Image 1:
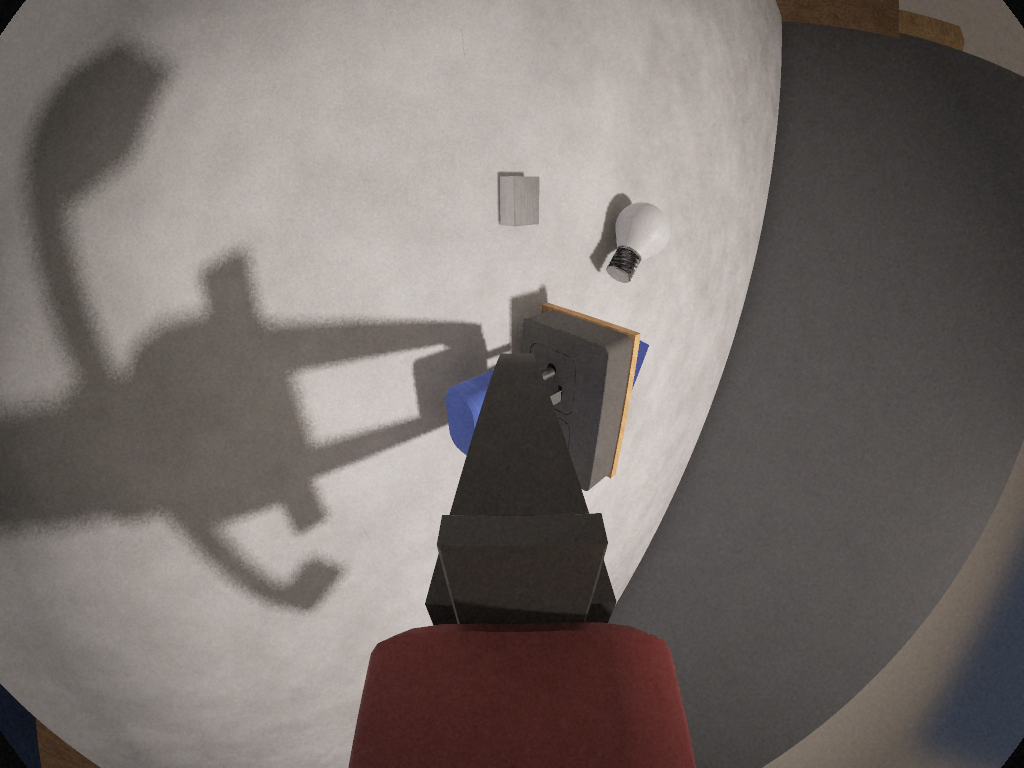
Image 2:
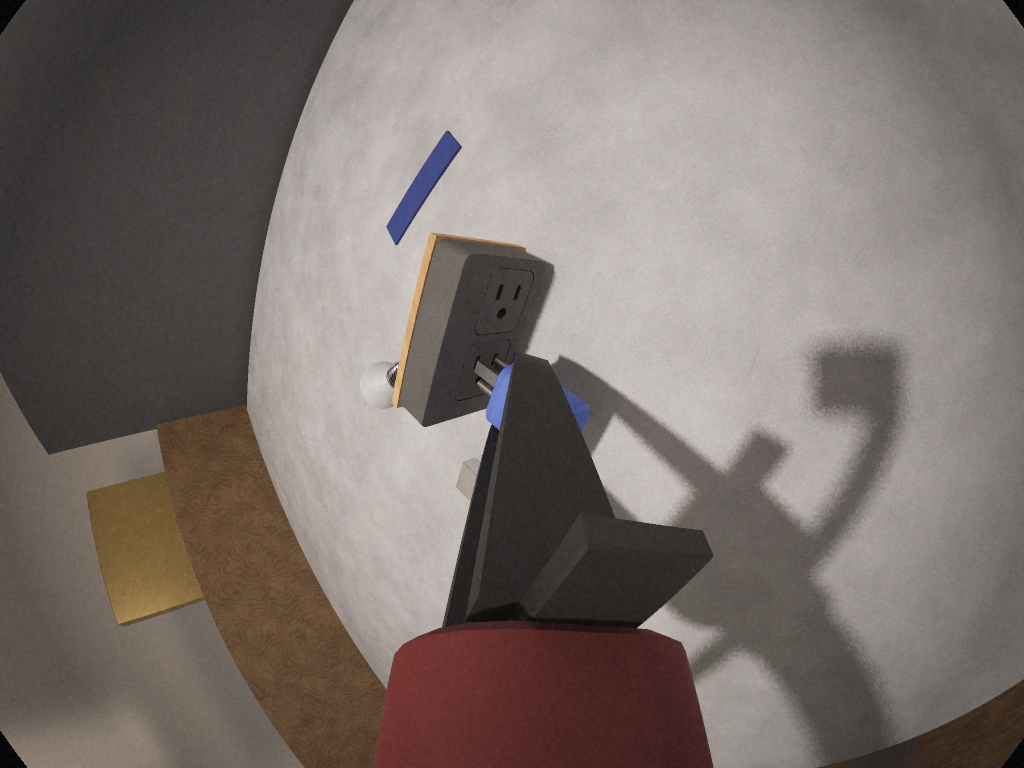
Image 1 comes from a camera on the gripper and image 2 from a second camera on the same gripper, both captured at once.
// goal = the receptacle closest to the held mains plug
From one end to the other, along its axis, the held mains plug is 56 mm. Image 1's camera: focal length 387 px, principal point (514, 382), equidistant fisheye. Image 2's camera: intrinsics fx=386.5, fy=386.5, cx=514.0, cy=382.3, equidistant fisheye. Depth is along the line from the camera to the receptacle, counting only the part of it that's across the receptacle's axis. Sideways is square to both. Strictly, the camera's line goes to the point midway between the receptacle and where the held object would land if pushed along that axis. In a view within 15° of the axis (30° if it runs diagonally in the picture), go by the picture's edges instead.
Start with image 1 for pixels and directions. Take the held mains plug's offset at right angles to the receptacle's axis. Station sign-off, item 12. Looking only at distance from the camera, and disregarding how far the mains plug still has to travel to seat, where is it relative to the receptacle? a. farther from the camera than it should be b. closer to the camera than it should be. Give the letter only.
b
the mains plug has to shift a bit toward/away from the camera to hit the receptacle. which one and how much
away, 1.7 mm
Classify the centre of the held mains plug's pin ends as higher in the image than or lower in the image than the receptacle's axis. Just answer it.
lower
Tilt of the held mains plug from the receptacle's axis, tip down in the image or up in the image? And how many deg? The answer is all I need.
0°
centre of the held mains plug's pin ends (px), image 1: (551, 381)
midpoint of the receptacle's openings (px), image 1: (551, 379)
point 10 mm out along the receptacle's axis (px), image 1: (537, 385)
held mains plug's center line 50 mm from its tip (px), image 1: (472, 420)
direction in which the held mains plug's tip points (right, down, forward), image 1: [0.74, -0.33, 0.59]
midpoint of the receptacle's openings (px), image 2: (483, 369)
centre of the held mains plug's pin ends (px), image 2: (482, 372)
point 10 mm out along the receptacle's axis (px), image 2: (496, 380)
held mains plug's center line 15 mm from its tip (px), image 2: (503, 388)
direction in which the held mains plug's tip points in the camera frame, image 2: [-0.70, -0.52, 0.48]
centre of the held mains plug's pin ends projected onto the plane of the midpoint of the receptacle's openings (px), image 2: (480, 370)
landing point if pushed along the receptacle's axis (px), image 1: (554, 380)
